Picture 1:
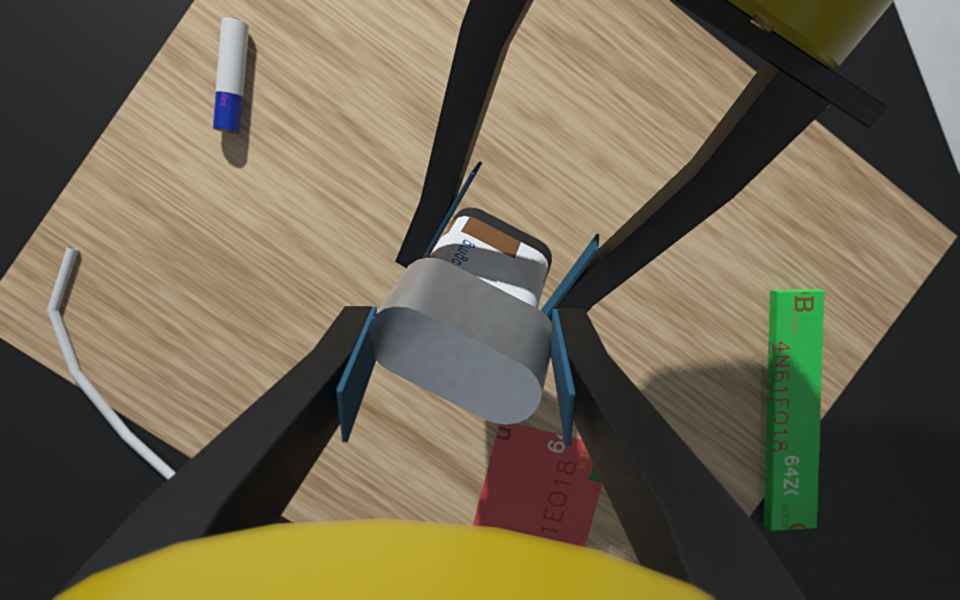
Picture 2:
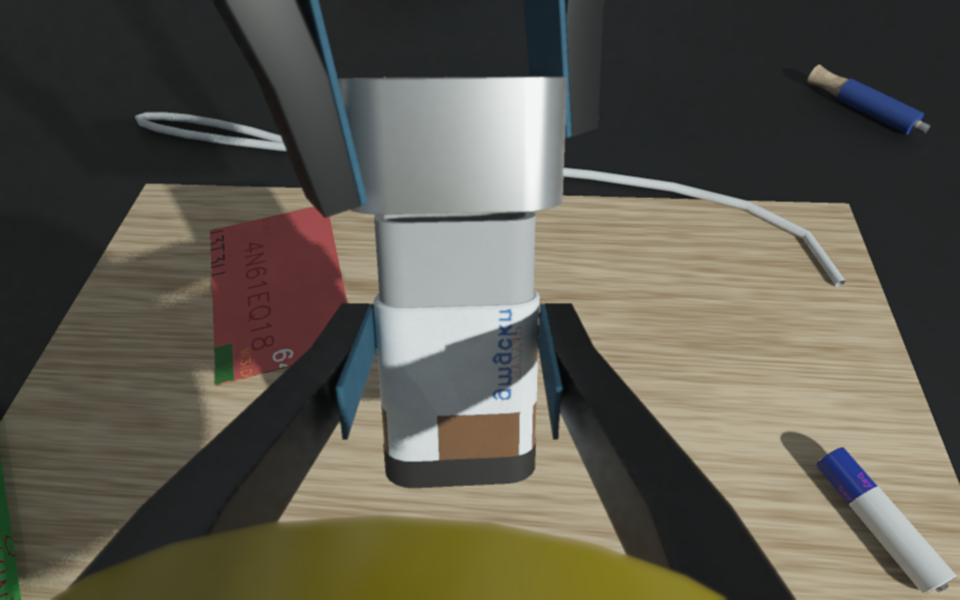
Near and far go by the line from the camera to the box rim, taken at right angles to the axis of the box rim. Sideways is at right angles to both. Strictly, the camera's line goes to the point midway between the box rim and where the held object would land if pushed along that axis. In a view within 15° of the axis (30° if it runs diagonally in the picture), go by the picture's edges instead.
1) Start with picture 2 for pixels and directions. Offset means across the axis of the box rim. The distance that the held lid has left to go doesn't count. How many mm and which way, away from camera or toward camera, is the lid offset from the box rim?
20.8 mm toward the camera.
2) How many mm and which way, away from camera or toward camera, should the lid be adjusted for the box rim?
20.8 mm away from the camera.
